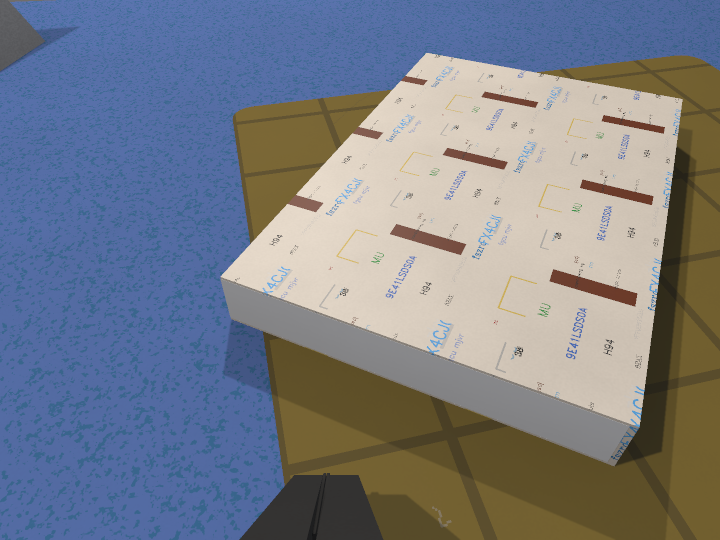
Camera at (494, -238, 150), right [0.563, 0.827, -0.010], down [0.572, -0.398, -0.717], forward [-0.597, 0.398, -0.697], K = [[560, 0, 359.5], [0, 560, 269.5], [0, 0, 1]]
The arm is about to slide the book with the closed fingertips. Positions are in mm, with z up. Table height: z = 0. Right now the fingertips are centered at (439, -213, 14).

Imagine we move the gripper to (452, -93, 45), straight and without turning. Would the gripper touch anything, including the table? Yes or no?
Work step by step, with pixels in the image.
Path of the gripper's tip: (326, 496) to (709, 244)
Height above the table: 14 mm to 45 mm
Nothing is in the way.
Answer: No
